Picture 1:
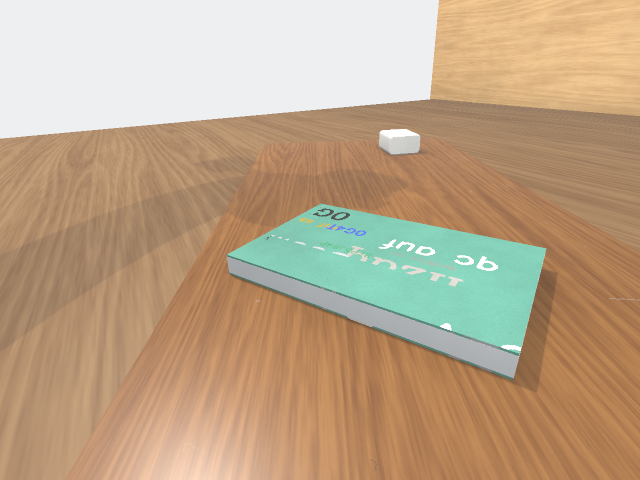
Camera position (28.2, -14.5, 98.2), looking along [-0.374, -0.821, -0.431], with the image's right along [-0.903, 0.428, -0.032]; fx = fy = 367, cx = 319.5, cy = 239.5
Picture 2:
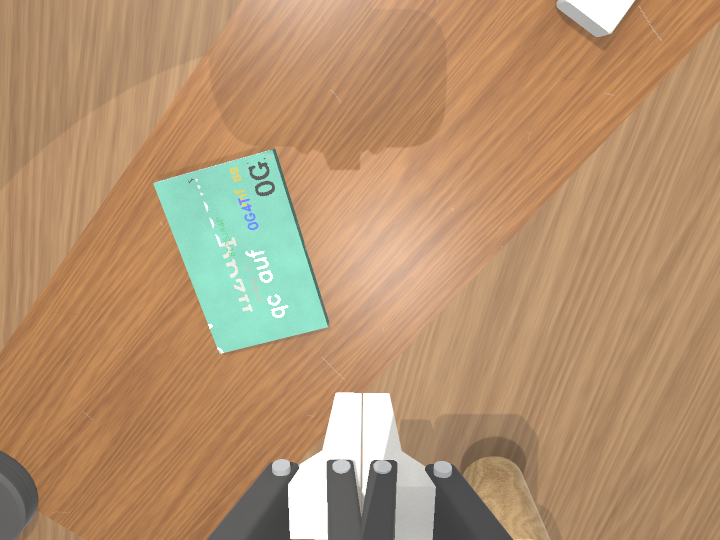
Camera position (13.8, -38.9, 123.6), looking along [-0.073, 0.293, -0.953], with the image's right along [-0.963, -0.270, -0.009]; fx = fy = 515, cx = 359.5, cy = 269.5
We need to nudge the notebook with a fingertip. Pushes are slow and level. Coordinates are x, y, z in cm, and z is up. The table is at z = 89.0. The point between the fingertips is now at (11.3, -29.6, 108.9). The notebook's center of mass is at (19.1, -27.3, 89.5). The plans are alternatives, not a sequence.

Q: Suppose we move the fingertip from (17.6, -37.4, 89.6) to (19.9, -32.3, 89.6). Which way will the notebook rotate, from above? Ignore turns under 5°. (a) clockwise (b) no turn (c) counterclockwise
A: c

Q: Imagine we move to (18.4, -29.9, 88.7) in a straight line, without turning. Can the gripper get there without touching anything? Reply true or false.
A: false

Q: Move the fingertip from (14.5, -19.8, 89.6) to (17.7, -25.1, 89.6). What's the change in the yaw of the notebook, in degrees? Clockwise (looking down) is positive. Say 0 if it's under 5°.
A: 0

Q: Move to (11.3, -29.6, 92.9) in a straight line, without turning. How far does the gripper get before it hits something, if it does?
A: All the way

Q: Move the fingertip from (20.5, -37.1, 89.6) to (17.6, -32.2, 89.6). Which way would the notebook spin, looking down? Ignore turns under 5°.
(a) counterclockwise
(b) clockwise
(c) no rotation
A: b

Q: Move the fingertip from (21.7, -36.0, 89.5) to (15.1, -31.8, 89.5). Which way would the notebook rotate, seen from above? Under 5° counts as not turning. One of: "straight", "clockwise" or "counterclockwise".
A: clockwise
